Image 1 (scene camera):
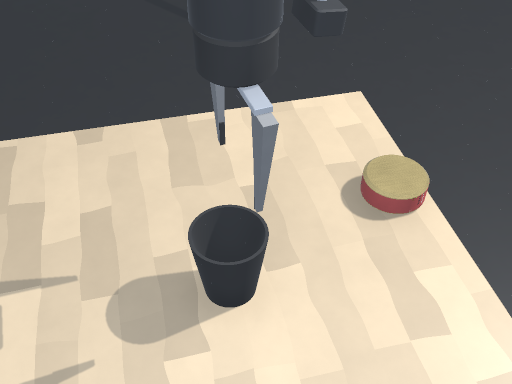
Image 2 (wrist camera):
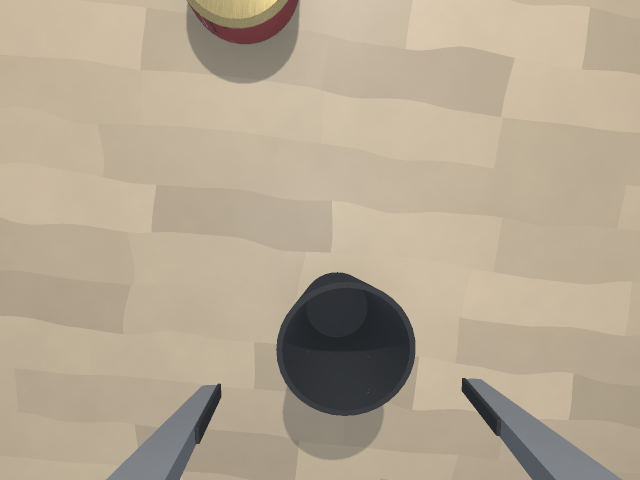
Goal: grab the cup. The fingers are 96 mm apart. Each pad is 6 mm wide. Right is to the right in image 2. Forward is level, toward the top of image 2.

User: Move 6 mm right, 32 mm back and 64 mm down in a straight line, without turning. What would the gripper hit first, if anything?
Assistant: Nothing
